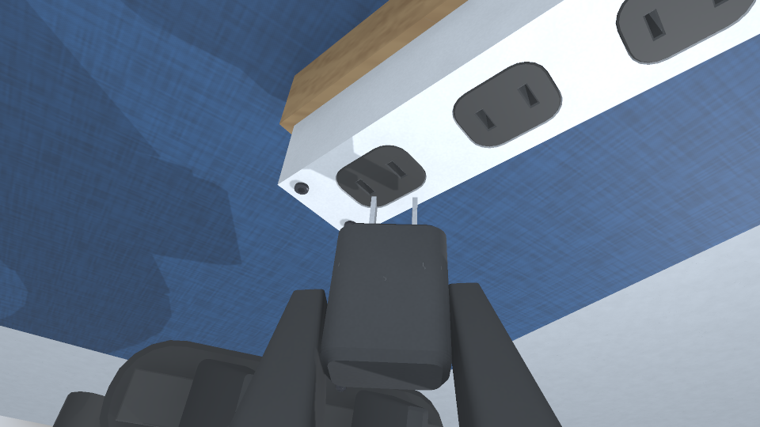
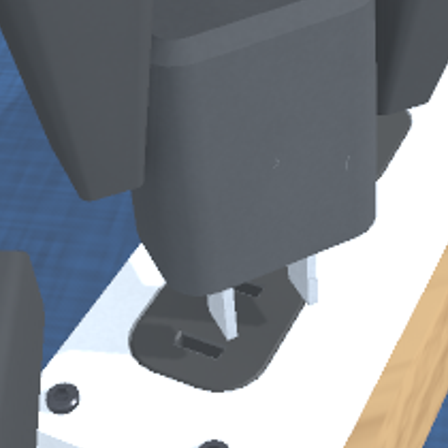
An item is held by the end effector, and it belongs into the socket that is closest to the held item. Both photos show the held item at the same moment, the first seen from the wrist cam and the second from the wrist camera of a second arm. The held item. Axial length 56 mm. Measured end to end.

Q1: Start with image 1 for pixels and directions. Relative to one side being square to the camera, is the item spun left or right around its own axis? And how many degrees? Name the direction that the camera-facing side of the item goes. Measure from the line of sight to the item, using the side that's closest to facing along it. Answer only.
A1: left, 3 degrees

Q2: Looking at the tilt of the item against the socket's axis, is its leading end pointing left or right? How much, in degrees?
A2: right, 1 degree

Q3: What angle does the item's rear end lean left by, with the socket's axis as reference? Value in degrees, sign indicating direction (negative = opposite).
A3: 1

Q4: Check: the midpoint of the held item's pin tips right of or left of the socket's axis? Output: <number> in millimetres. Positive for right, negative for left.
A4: 5

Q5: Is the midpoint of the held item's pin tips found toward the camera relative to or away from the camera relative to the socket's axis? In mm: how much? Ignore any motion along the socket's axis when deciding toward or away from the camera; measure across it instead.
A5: away, 6 mm

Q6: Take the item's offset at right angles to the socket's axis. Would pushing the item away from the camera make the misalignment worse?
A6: Yes

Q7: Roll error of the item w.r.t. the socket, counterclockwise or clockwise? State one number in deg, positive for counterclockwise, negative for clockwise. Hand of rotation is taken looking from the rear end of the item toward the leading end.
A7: -38

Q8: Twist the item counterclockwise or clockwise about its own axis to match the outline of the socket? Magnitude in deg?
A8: counterclockwise, 38 degrees
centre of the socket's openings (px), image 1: (380, 179)
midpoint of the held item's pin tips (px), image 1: (394, 202)
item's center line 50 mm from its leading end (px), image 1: (386, 352)
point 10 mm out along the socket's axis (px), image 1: (378, 202)
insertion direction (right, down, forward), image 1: [0.04, -0.74, 0.67]
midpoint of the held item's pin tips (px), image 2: (263, 308)
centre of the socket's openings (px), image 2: (219, 313)
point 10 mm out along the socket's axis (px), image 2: (215, 265)
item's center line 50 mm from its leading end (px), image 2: (241, 20)
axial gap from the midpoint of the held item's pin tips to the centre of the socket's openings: 5 mm
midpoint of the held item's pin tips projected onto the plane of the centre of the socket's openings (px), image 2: (265, 330)
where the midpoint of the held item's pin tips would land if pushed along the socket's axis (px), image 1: (395, 192)

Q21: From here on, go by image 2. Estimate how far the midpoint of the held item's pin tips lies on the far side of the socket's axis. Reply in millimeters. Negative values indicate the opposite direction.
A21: -4
